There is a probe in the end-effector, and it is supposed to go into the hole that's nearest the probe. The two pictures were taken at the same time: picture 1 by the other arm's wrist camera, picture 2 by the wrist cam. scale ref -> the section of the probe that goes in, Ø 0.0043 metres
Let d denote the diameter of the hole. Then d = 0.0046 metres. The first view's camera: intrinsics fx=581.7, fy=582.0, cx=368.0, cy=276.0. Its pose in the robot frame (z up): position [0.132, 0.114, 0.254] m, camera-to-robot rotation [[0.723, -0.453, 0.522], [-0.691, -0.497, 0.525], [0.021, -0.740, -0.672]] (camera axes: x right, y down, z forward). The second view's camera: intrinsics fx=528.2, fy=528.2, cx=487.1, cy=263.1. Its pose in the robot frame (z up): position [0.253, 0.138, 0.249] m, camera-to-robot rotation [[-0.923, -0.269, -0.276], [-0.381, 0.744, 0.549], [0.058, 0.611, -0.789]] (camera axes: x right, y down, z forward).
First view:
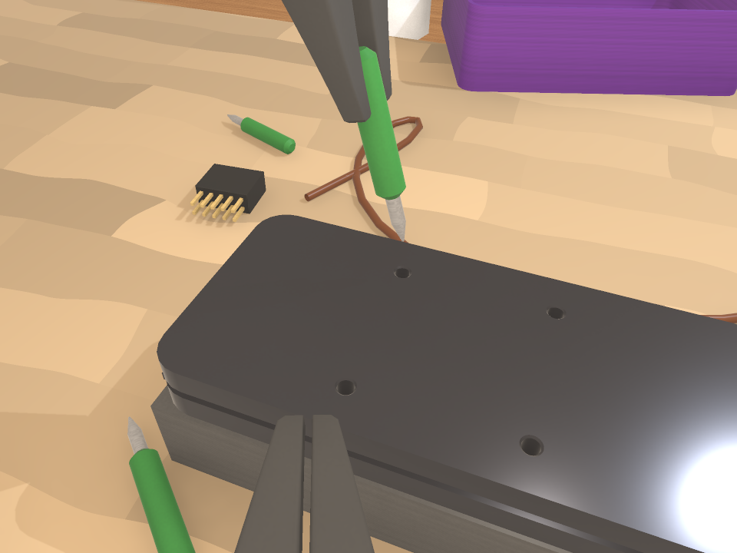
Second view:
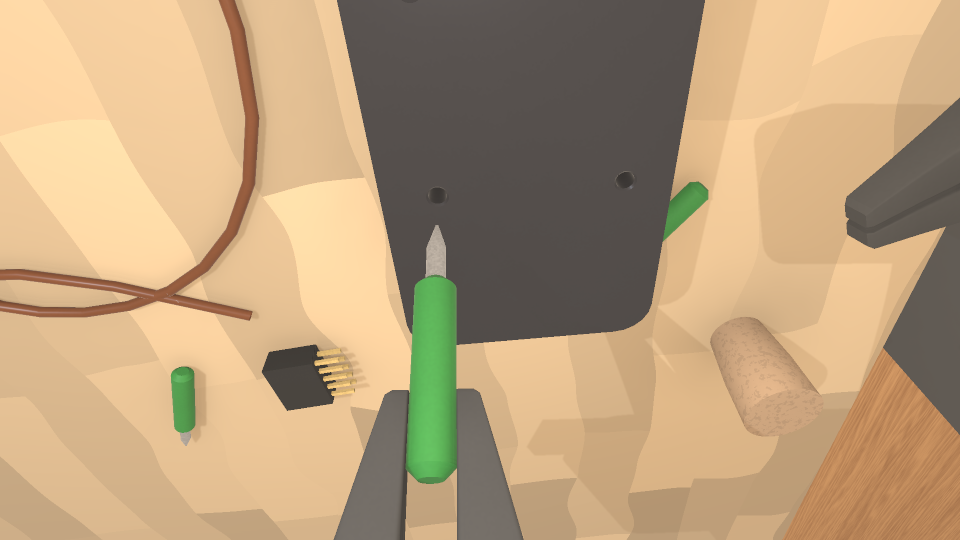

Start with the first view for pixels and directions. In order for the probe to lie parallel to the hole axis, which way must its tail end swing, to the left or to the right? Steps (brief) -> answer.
Leading end at [403, 241]
30 mm back along its center line: [380, 146]
If it were straight, that would be at [410, 150]
The difference has a component of 30.4 px to the left
At about 3.81 px/mm, that's 30.4 / 3.81 = 8.0 mm
Its tail end leans asin(8.0 / 30) = 15° that way, so its leading end points to the right
Answer: right
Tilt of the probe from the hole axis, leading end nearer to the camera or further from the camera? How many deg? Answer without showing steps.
6° nearer
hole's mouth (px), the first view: [402, 271]
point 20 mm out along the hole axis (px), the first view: [406, 219]
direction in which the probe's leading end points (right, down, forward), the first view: [0.23, 0.80, 0.55]
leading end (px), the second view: [437, 225]
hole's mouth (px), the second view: [437, 196]
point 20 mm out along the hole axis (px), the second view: [435, 244]
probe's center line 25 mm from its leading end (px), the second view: [434, 321]
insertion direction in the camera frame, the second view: [-0.06, -0.61, 0.79]
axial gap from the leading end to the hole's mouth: 11.9 mm
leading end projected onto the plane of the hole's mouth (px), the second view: [437, 198]
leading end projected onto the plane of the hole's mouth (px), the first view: [400, 271]
